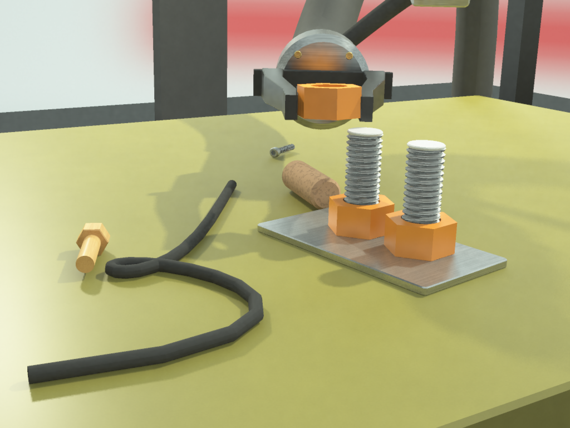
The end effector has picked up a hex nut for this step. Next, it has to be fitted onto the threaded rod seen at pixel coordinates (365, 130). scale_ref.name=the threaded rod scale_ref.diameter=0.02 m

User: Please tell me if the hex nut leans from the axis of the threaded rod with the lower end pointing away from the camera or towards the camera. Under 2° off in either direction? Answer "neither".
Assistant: towards
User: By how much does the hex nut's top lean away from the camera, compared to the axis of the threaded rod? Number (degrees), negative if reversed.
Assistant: 3
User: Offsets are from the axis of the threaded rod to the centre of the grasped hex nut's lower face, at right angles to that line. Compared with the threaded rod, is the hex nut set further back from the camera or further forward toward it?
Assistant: Further back
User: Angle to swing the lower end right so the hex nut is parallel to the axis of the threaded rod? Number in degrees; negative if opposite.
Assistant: -1
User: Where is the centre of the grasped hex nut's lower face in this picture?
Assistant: (328, 116)
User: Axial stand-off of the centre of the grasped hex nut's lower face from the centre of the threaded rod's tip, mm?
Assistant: 4.1 mm
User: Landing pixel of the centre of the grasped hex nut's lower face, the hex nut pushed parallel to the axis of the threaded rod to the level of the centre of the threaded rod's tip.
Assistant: (328, 123)
